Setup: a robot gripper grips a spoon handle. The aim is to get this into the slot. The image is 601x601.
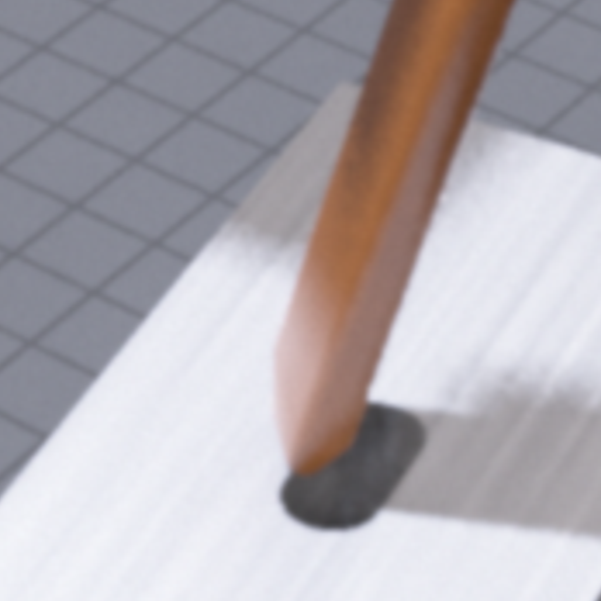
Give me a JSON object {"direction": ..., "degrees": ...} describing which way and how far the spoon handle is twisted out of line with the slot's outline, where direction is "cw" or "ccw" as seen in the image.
{"direction": "ccw", "degrees": 37}

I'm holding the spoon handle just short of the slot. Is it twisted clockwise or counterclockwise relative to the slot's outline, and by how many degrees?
Counterclockwise, 37 degrees.

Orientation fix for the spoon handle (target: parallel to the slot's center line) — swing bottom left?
no

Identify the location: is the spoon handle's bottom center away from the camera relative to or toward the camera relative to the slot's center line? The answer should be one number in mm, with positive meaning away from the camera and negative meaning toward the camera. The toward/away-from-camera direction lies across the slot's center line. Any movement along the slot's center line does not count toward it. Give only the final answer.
1.4

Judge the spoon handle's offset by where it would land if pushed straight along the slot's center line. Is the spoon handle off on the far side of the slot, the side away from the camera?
Yes

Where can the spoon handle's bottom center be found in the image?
[295, 439]

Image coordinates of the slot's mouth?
[353, 465]

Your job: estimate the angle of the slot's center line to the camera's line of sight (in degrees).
49°

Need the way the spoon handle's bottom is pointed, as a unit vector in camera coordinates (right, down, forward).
[-0.21, 0.71, 0.67]

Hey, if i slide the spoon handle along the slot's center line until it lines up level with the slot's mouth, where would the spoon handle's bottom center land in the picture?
[295, 446]

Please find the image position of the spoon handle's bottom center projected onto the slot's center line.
[353, 458]
